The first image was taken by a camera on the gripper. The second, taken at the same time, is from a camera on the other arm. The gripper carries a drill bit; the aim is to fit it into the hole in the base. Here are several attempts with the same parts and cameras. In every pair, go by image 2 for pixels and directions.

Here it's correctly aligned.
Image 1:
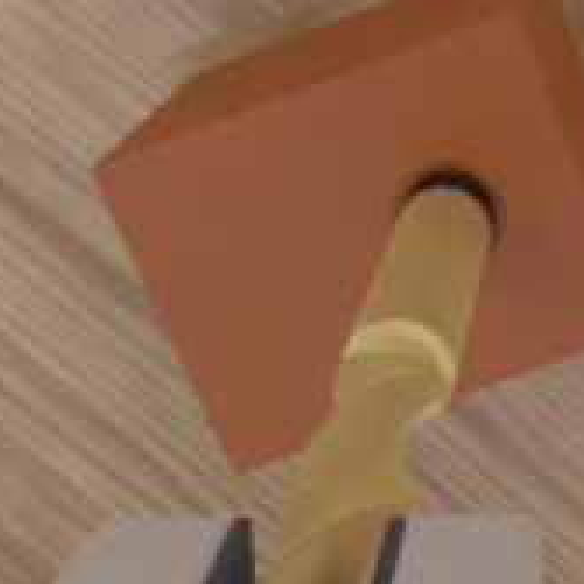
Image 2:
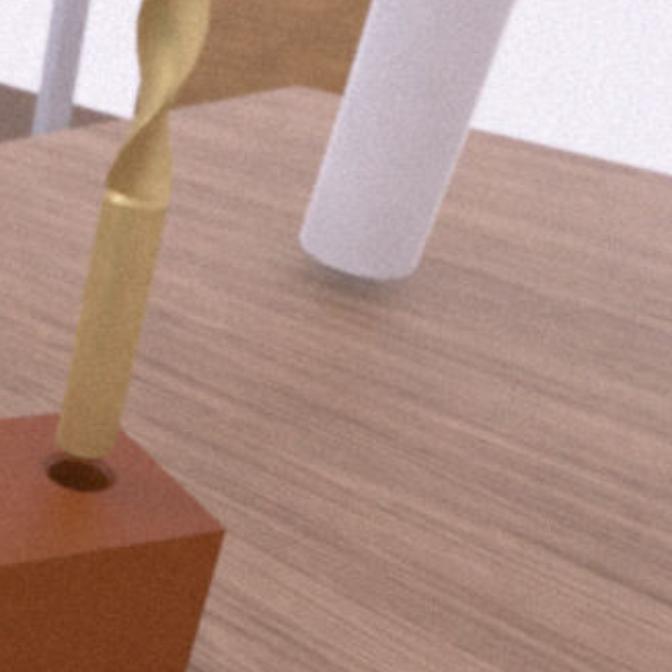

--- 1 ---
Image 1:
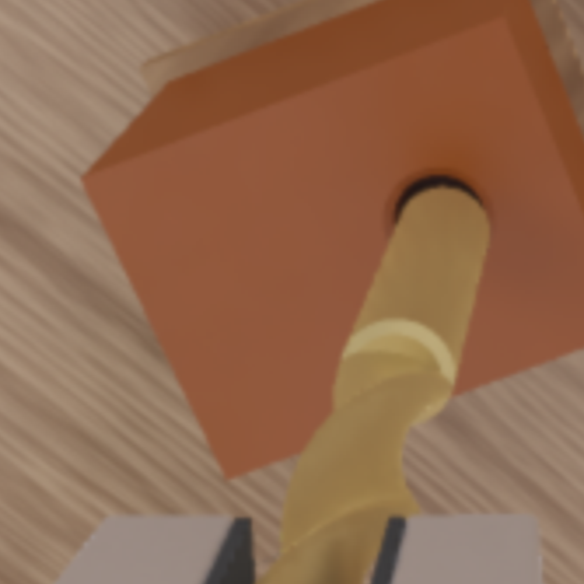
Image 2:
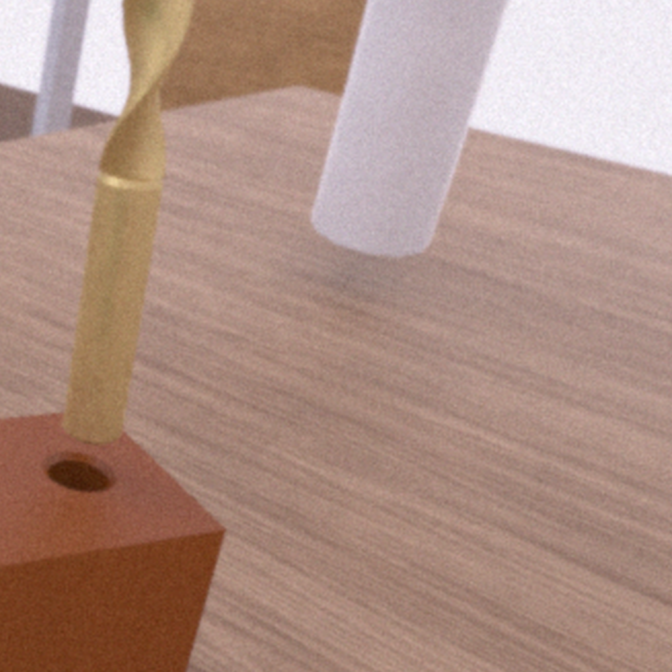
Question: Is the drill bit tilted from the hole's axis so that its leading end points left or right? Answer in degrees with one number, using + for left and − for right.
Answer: -3
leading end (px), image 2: [91, 432]
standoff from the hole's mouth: 8 mm

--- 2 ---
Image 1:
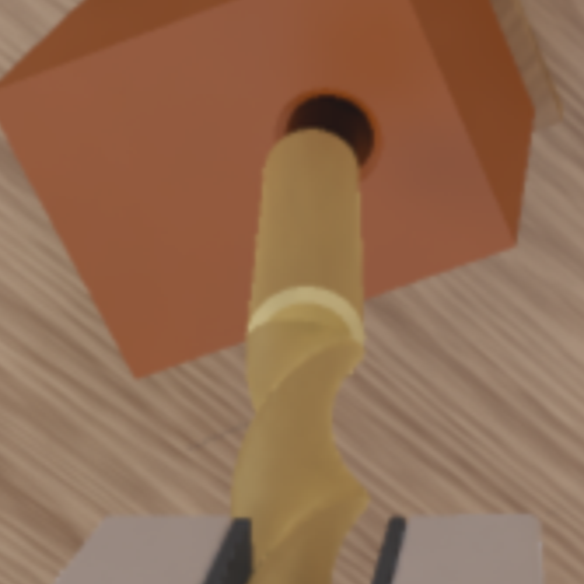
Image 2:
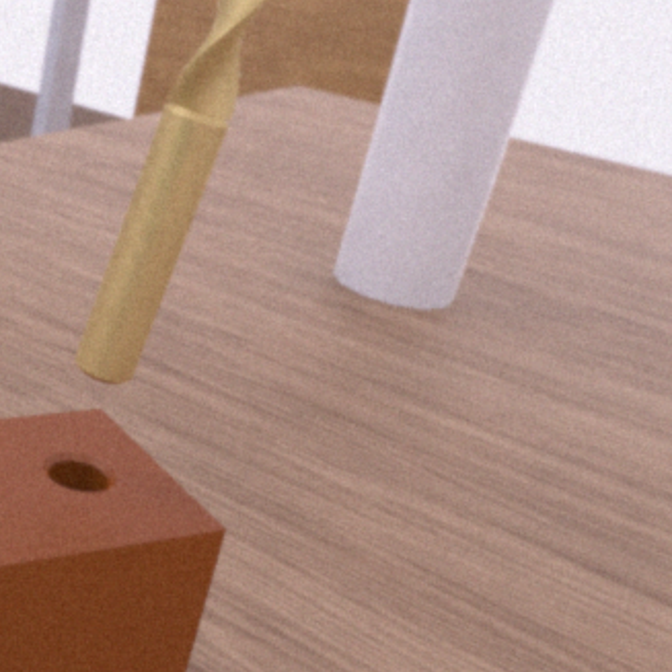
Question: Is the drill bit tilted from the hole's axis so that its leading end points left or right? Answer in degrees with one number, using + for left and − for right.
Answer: 8
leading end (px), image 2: [101, 372]
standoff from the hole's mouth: 19 mm

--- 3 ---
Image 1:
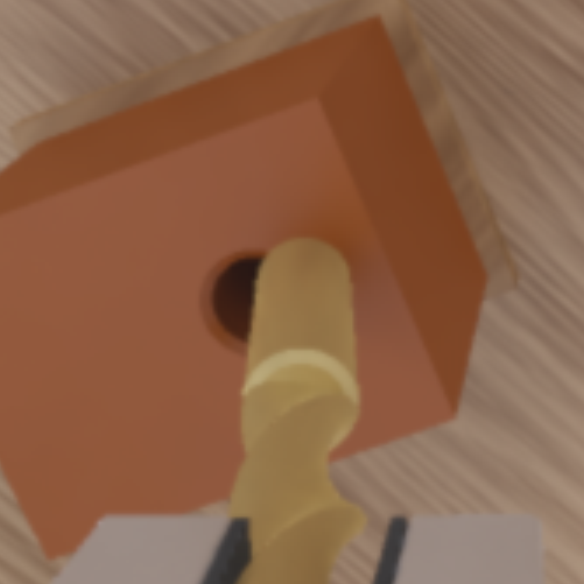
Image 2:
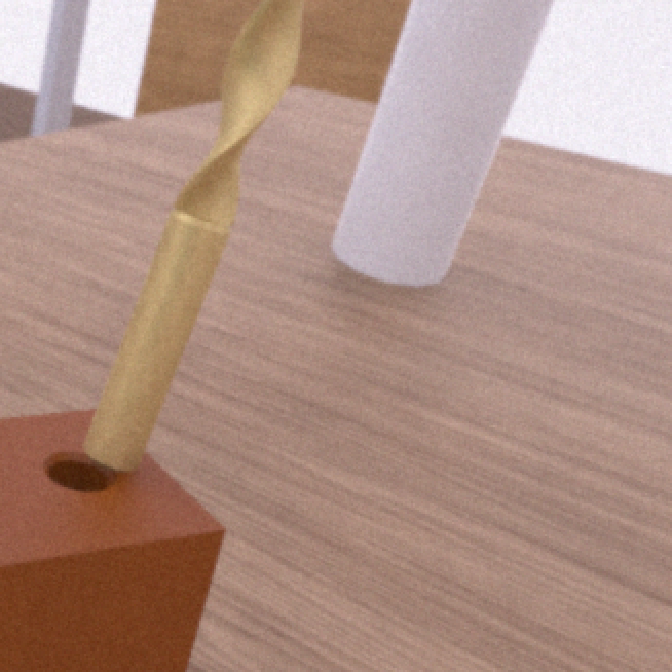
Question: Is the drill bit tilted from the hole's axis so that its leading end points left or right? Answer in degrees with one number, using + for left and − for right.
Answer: 8
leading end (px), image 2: [109, 460]
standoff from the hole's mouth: 1 mm
